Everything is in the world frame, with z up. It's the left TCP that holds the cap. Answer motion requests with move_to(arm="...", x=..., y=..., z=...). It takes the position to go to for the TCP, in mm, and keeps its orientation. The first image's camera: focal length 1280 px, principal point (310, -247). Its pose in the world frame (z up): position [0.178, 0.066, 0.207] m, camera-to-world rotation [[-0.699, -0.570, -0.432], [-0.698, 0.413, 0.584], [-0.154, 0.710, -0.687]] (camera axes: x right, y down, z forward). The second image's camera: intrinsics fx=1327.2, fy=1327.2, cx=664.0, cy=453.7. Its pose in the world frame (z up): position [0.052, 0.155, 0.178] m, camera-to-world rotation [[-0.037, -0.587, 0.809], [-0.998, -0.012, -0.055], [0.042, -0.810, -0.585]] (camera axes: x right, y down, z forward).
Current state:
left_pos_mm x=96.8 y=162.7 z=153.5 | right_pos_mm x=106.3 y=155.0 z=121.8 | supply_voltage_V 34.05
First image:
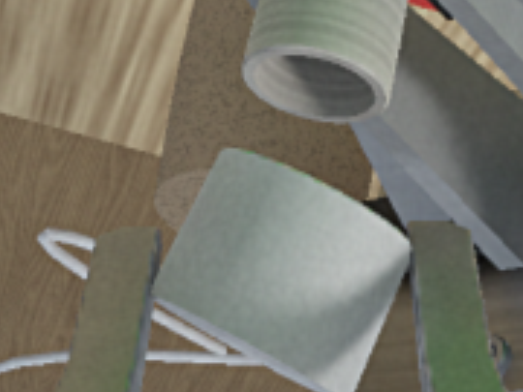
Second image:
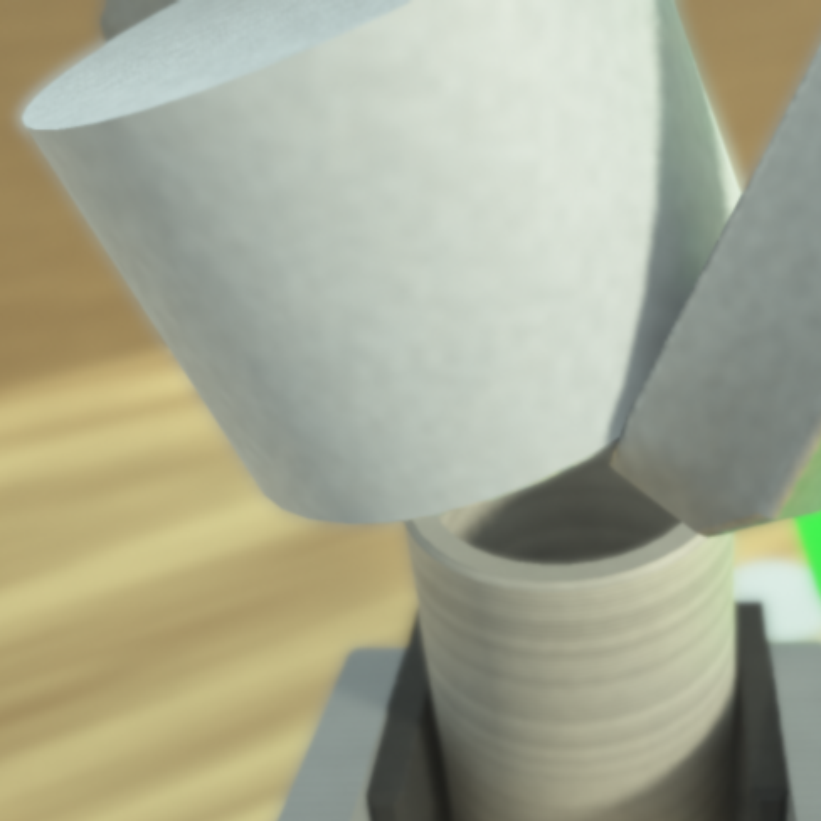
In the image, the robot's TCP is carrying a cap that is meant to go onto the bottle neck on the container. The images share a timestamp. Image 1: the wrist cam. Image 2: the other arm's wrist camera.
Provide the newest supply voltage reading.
34.05 V

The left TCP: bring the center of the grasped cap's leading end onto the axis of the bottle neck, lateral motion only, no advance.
move_to(arm="left", x=101.5, y=161.0, z=153.6)
